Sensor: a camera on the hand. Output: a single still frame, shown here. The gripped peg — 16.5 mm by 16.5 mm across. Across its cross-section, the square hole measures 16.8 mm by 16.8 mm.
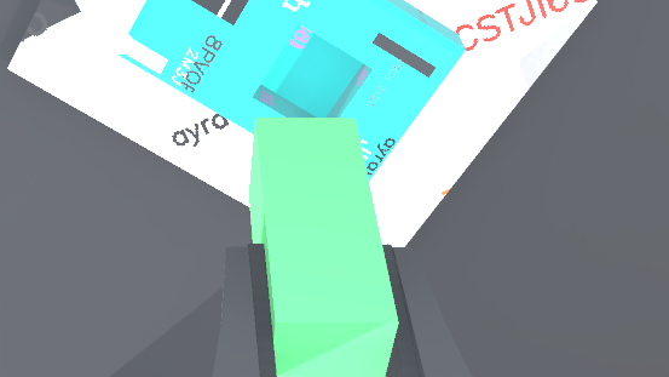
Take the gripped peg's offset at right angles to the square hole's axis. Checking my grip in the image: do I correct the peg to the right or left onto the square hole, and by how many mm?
Right, 2.2 mm
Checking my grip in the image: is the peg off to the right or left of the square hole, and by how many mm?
Left, 2.2 mm
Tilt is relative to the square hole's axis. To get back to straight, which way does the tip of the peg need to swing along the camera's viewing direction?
Away from the camera
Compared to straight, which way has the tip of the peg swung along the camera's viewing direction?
Toward the camera
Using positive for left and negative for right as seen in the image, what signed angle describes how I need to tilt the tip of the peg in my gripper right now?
-5°
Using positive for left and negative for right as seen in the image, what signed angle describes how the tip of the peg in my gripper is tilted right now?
5°
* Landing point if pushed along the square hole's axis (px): (300, 98)
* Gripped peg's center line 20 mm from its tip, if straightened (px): (300, 206)
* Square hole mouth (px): (311, 83)
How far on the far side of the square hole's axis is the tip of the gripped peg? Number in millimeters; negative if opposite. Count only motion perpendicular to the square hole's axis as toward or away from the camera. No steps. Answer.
3.0
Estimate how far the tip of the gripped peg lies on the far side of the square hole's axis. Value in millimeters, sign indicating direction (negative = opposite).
3.0
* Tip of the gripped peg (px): (300, 157)
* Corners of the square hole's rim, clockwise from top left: (298, 23), (373, 69), (324, 140), (251, 97)
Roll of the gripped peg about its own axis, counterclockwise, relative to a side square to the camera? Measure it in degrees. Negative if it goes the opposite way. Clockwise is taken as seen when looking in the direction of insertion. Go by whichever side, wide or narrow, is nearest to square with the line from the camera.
-12
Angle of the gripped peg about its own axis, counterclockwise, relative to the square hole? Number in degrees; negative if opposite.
28
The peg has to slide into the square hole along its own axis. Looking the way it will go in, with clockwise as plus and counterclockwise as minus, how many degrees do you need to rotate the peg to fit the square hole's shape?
+28°
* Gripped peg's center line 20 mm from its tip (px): (311, 238)
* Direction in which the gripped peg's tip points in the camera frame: [0.00, -0.72, 0.69]
